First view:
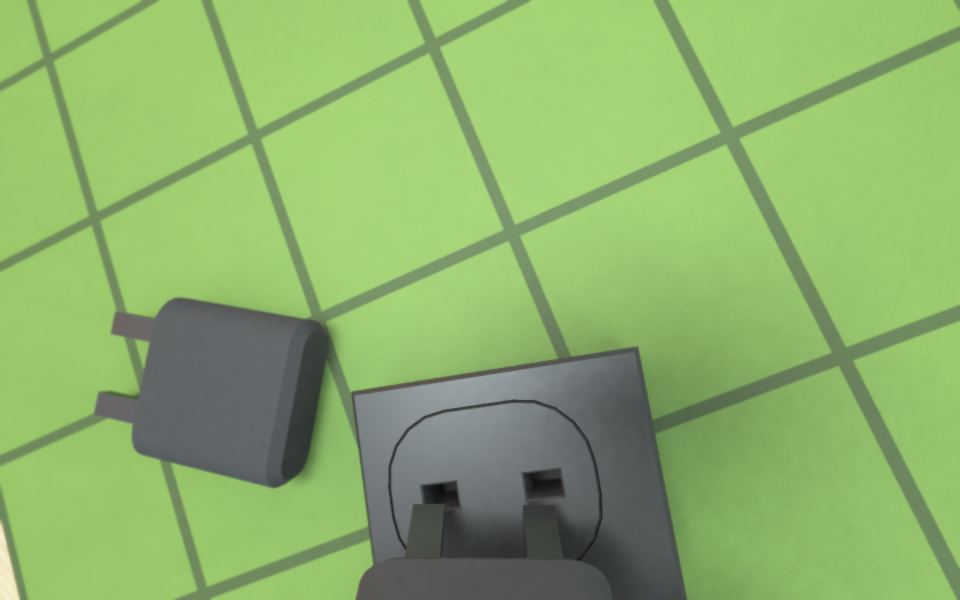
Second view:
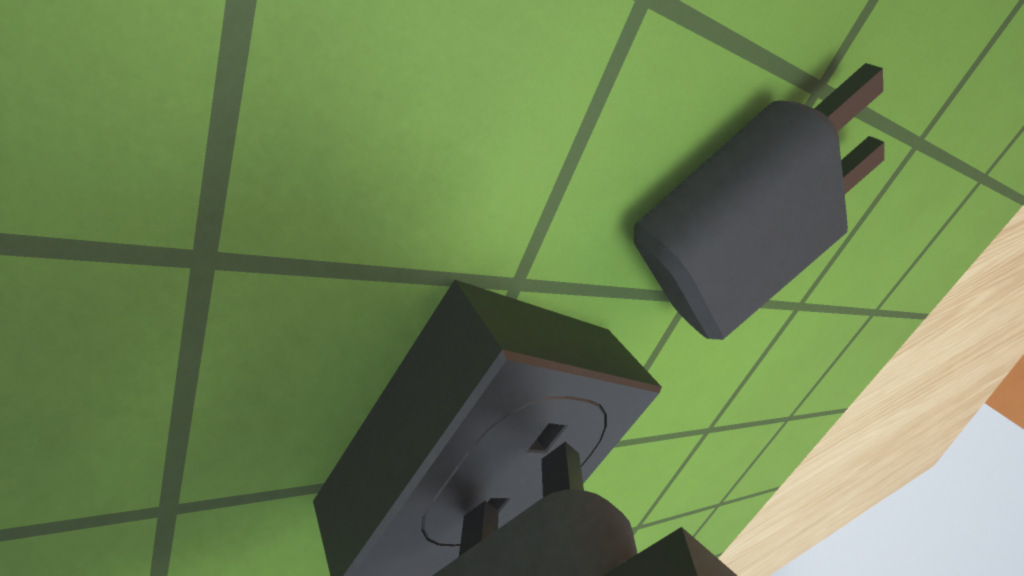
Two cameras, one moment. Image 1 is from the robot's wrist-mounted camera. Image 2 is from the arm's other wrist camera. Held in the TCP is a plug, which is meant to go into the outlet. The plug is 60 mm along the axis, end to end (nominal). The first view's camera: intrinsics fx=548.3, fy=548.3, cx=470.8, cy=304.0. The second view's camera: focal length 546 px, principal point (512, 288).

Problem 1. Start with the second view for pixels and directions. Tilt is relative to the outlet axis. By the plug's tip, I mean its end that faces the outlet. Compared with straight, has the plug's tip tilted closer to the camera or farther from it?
Farther from the camera.
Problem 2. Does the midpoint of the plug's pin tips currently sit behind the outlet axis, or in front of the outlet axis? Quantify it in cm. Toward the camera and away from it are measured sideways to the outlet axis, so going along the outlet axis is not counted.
0.3 cm in front
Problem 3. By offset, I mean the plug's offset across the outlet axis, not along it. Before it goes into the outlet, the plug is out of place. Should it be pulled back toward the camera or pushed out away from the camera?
Pushed out
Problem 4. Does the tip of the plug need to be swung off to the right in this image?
No.
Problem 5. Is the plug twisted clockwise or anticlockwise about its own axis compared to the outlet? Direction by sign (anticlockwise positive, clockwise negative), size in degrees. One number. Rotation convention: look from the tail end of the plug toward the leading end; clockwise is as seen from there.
-11.8
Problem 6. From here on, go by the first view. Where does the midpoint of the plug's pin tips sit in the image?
(483, 510)
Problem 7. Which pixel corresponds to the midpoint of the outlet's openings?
(490, 490)
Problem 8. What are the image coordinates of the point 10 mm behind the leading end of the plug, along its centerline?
(483, 550)
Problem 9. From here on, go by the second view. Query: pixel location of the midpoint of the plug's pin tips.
(519, 483)
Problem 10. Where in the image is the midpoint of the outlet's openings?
(518, 475)
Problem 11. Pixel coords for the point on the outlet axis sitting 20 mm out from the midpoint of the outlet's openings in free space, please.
(567, 562)
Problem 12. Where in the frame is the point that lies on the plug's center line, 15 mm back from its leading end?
(518, 546)
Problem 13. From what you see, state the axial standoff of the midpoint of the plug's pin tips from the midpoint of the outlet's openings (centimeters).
0.3
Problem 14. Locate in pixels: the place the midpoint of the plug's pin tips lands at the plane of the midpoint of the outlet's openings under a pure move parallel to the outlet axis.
(512, 470)
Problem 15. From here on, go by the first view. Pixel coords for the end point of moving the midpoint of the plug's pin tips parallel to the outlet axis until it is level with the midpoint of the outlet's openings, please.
(486, 505)
